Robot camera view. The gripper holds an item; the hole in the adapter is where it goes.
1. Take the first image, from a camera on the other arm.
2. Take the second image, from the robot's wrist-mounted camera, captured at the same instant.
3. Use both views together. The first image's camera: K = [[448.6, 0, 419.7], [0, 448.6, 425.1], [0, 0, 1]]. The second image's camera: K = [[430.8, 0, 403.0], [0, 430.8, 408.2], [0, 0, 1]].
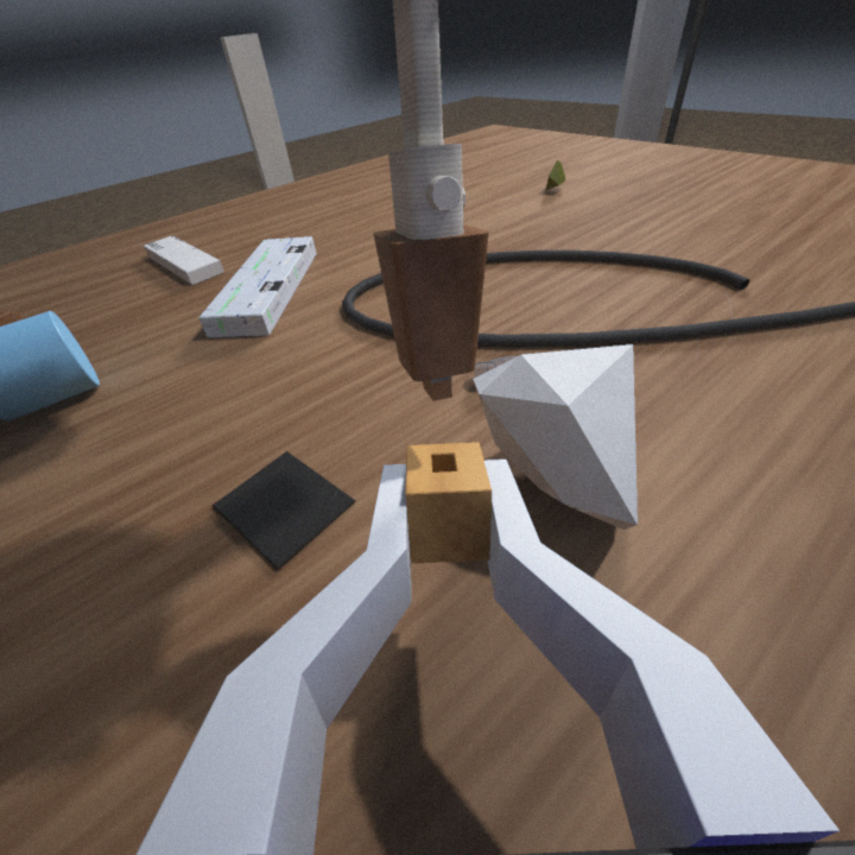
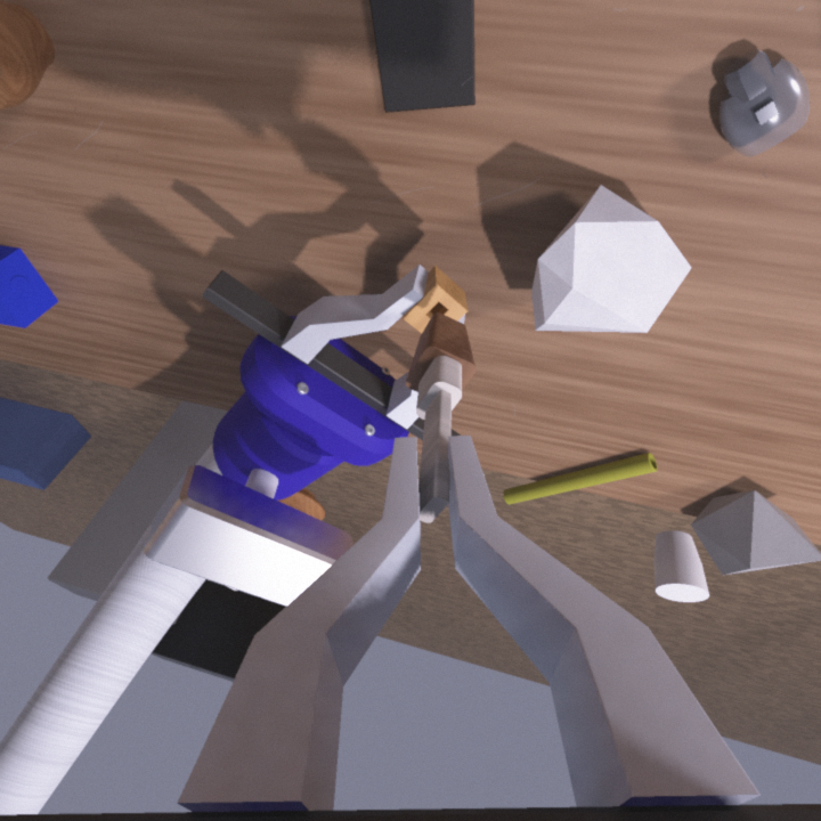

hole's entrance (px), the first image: (443, 462)
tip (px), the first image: (437, 393)
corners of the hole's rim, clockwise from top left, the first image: (431, 454), (453, 452), (456, 470), (432, 471)
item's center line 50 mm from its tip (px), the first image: (416, 42)
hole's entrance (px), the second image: (436, 312)
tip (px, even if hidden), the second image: (443, 323)
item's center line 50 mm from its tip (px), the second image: (436, 436)
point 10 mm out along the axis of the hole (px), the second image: (437, 326)
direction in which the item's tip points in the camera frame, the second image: [0.10, -0.66, 0.74]
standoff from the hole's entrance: 13 mm
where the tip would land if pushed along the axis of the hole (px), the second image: (441, 305)
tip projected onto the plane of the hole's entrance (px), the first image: (439, 454)
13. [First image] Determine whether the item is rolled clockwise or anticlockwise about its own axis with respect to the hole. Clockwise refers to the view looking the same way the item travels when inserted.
anticlockwise
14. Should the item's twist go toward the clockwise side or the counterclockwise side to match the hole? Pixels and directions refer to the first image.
clockwise
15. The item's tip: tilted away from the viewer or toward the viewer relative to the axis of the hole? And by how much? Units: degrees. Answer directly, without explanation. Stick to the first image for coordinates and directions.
away, 4°
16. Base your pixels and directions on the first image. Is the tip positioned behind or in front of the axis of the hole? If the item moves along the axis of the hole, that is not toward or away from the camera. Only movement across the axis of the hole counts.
behind
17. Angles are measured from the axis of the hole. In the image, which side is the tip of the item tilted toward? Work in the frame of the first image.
Right
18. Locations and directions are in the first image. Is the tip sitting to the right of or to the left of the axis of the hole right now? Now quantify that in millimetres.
left, 1 mm
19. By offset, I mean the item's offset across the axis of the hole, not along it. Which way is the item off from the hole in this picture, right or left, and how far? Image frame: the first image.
Left, 1 mm
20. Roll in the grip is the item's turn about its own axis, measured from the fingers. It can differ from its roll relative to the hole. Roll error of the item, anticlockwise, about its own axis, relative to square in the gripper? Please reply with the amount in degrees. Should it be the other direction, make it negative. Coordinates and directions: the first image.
-27
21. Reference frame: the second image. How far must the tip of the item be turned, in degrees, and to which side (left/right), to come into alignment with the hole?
4 degrees, left
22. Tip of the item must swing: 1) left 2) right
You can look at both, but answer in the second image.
1
